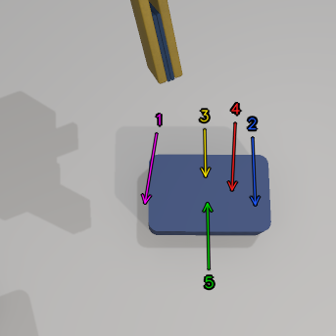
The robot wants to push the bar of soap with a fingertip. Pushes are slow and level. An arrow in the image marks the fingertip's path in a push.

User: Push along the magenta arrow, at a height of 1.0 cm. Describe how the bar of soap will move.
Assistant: It slides, and turns counterclockwise by about 35° (seen from above).
